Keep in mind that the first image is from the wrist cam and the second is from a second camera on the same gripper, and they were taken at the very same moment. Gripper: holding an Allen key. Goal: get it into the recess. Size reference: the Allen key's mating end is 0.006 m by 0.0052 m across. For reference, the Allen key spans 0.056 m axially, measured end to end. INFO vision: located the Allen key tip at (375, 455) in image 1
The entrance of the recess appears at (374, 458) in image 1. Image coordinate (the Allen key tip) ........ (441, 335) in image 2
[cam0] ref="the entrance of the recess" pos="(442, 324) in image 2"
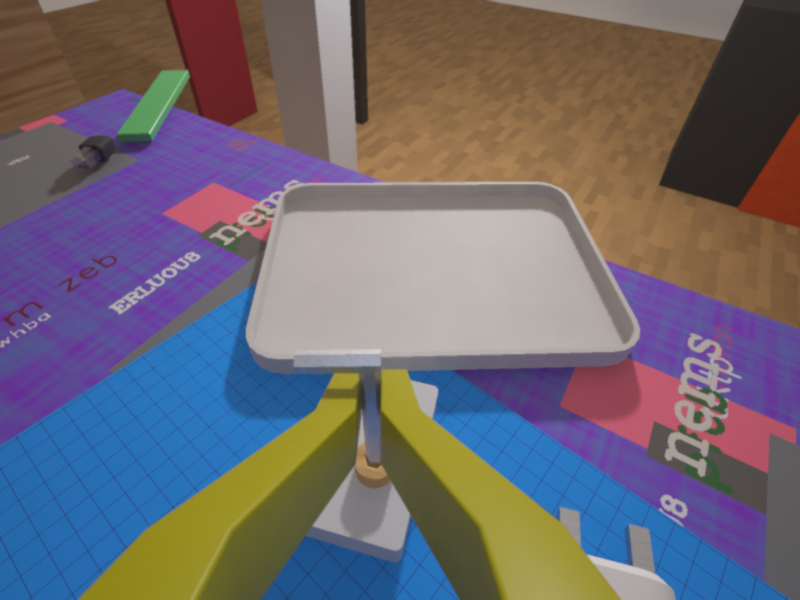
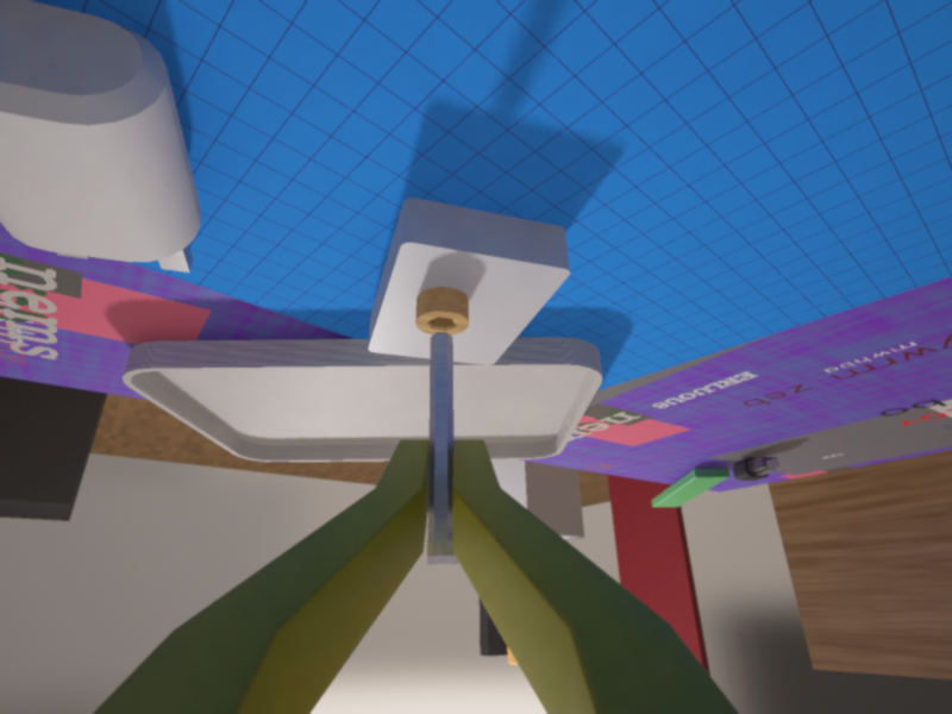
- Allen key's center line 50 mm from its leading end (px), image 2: (441, 534)
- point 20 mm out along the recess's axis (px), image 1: (373, 430)
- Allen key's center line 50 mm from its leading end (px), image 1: (369, 368)
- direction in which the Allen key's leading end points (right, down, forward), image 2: [-0.02, -0.90, 0.43]
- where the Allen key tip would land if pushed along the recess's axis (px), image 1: (375, 460)
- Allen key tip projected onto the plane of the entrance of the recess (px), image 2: (441, 322)
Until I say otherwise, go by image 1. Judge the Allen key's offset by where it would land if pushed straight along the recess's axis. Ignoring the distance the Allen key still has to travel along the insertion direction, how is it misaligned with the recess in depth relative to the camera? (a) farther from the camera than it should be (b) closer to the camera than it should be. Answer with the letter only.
b
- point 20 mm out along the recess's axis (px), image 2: (441, 393)
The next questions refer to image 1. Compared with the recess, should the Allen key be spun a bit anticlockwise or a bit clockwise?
clockwise
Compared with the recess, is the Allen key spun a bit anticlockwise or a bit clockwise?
anticlockwise
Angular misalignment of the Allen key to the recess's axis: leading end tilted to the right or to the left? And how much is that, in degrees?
right, 1°
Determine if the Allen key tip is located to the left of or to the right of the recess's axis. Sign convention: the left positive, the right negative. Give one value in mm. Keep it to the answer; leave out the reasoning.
-0.1
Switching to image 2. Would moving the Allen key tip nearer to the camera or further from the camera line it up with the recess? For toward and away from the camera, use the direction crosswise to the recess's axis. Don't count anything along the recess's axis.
further
